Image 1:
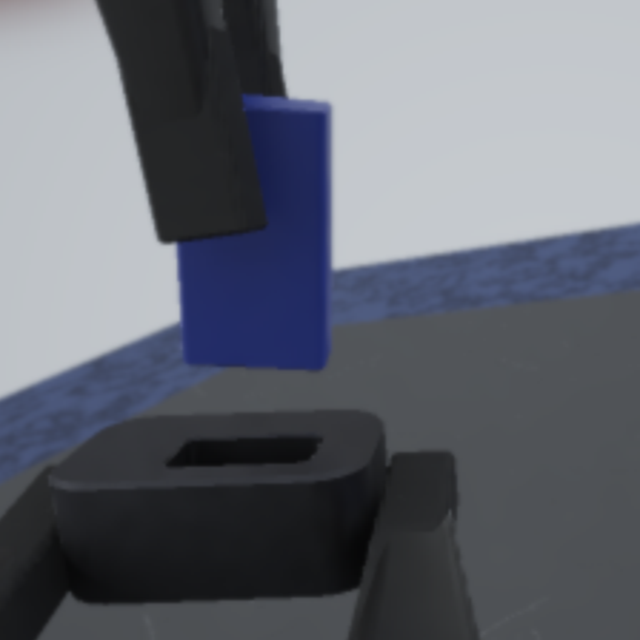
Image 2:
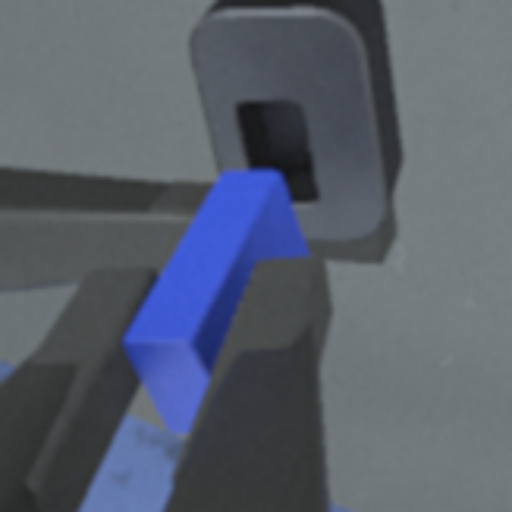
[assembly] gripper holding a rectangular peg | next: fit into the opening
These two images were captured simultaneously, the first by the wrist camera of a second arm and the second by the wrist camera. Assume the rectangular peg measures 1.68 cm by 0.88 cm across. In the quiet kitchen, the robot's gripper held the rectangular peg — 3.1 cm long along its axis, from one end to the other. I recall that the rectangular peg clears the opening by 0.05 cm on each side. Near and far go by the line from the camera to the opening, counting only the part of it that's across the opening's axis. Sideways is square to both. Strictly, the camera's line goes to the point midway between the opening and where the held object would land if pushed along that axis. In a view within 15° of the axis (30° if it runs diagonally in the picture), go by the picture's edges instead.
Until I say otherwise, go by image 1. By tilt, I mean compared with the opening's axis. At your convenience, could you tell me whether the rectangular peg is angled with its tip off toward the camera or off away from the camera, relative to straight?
Away

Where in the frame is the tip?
[260, 355]

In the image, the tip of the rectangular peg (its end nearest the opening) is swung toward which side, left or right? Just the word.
left

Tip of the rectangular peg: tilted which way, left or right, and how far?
5° to the left

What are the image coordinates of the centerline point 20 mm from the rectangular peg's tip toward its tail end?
[255, 196]

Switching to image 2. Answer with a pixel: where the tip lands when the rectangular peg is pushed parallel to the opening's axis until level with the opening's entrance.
[288, 171]

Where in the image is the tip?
[267, 217]

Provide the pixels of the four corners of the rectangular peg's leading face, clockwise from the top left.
[219, 170], [280, 169], [312, 260], [255, 260]

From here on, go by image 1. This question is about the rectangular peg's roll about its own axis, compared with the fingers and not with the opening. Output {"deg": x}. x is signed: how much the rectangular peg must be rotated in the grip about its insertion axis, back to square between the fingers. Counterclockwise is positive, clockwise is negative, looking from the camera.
{"deg": -5}

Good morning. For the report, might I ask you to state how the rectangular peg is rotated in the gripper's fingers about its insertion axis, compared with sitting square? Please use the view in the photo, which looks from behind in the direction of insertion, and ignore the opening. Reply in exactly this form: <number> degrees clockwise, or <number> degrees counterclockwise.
5 degrees counterclockwise

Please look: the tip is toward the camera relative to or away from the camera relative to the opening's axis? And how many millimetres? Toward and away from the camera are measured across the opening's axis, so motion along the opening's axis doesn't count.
0 mm

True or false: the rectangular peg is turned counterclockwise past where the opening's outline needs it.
True

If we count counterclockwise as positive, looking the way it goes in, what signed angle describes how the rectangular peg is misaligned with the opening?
4°

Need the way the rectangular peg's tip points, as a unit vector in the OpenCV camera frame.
[-0.09, 0.92, 0.39]

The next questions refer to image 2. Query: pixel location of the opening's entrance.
[277, 155]

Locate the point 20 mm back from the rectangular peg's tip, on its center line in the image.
[213, 321]

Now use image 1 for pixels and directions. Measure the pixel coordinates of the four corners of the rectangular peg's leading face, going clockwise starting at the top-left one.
[198, 339], [332, 345], [324, 372], [180, 365]

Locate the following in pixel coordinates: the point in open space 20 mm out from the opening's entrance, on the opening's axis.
[225, 295]

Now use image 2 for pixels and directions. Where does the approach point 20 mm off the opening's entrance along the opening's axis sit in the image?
[238, 233]

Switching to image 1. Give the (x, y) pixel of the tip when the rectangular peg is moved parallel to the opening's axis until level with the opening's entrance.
[271, 445]

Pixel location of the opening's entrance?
[245, 449]
